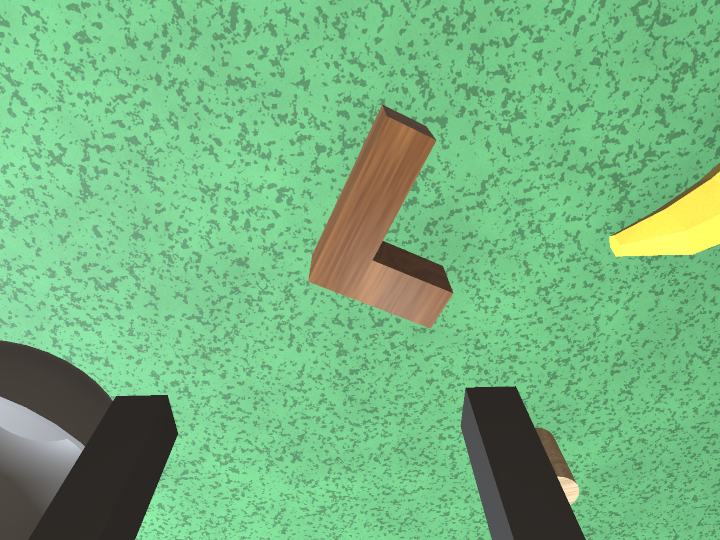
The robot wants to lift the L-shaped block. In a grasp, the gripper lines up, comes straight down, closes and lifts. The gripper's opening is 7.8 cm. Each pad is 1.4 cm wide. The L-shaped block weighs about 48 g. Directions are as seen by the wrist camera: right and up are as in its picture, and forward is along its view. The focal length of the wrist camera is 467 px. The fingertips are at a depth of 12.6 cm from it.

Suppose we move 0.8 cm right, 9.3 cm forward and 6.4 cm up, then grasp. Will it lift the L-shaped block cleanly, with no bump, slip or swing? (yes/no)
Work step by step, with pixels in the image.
Open fingertips: (269, 215) and (435, 212)
Their height above the table: 1.3 cm
Way in: clear.
The fingers overlap it by 1.5 cm from their tips.
Width at the pads: 2.9 cm
Once gripped, the pads press on it head-on.
Weight: about 48 g
Center of mass: (378, 232), 1.2 cm horizontally from the middle of where it's gripped
The pads can hold that.
Answer: yes

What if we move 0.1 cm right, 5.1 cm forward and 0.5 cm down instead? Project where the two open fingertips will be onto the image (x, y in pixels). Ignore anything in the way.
(229, 385) and (435, 380)

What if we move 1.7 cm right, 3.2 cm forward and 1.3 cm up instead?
(261, 345) and (491, 340)
